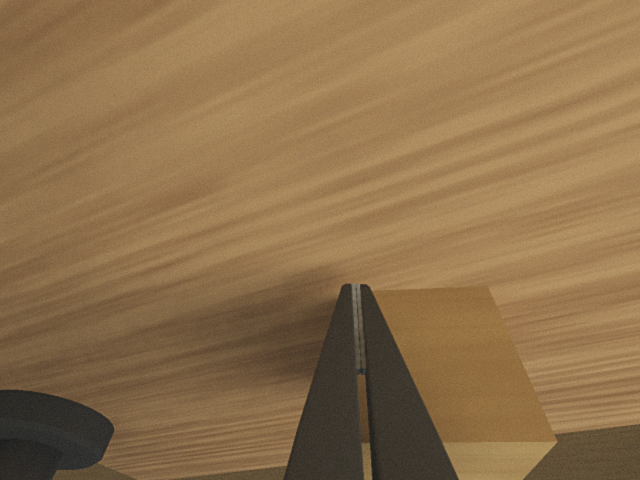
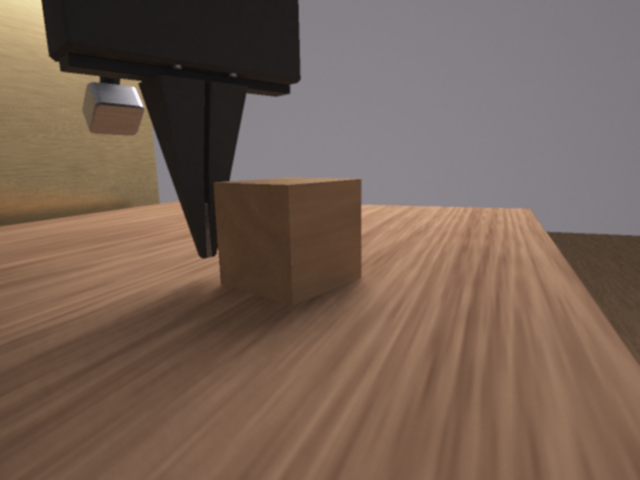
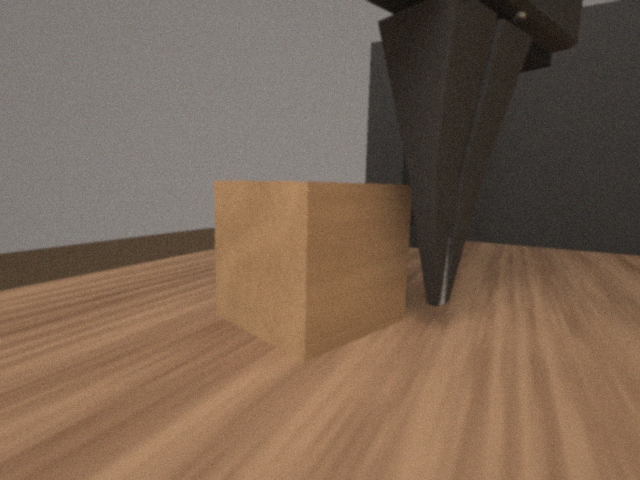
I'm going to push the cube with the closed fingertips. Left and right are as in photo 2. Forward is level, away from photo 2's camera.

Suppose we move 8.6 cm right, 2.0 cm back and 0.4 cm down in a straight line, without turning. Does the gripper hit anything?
Yes
